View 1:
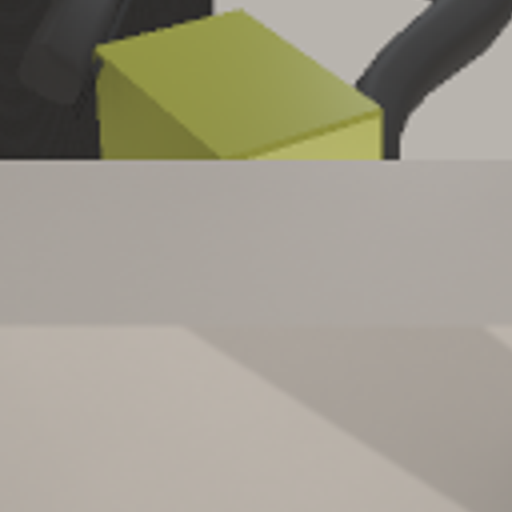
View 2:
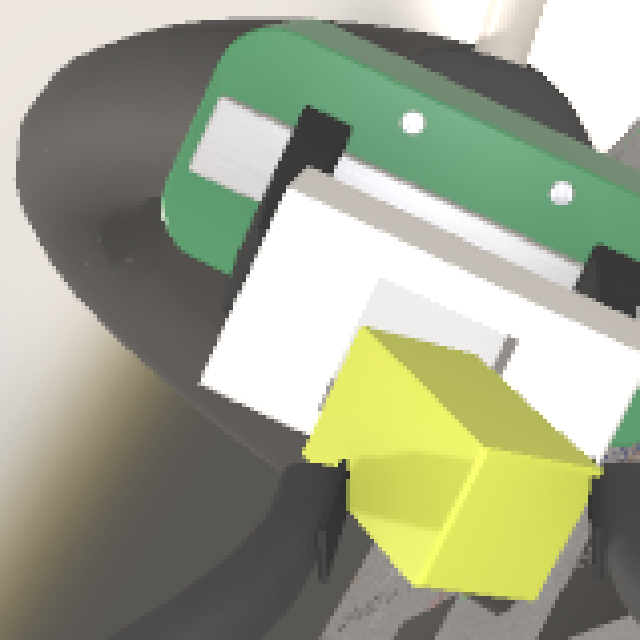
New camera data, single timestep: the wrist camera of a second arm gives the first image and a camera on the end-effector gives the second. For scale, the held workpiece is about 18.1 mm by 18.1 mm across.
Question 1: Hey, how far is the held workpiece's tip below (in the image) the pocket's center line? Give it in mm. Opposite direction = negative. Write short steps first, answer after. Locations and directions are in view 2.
Leading end at x=387, y=400, pocket at x=417, y=375
Gap along the axis ≈ 15.7 mm
Pushed straight in, it lands at x=396, y=370
Its miss has a component of 5.7 px toward the top of the picture
Scale that way ≈ 7.17 px/mm
Offset = 5.7 / 7.17 = 0.8 mm
So: -0.8

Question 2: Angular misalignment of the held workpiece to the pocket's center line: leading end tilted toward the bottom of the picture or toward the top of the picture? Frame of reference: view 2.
up

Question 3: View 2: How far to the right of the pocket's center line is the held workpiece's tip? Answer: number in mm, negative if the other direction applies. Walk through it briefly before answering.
Leading end at x=387, y=400, pocket at x=417, y=375
Gap along the axis ≈ 15.7 mm
Pushed straight in, it lands at x=396, y=370
Its miss has a component of 21.2 px to the left
Scale that way ≈ 7.39 px/mm
Offset = 21.2 / 7.39 = 2.9 mm
So: -2.9

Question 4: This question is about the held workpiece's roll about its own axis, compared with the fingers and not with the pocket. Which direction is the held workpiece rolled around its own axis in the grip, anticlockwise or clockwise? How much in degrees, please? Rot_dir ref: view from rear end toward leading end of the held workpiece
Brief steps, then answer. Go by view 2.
Across its leading end, its midline runs from x=360, y=458 to x=415, y=342
Square in the fingers, that would run from x=391, y=455 to x=383, y=343
So it's rolled about 31° clockwise
So: 31° clockwise

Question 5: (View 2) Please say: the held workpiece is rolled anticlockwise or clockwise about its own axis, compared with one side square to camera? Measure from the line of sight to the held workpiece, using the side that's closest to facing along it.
anticlockwise

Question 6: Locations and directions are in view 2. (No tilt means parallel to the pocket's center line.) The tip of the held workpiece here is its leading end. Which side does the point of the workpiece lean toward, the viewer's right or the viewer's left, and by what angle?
The viewer's left, 30°

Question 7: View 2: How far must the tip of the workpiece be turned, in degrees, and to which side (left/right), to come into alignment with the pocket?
30 degrees, right
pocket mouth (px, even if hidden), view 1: x=265, y=306
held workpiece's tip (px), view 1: x=309, y=215
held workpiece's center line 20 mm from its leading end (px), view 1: x=214, y=135
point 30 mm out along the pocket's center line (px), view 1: x=290, y=137
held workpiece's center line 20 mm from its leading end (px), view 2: x=465, y=482
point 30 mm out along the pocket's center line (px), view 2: x=403, y=439
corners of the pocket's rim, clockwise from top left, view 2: x=379, y=274, x=519, y=340, x=454, y=473, x=316, y=410
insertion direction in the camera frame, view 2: [-0.03, -0.17, 0.99]
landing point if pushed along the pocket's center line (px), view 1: x=297, y=311

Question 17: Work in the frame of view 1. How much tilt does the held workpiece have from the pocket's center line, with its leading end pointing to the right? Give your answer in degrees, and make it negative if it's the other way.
+34

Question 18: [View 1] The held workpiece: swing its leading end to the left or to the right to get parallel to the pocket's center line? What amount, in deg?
34° left
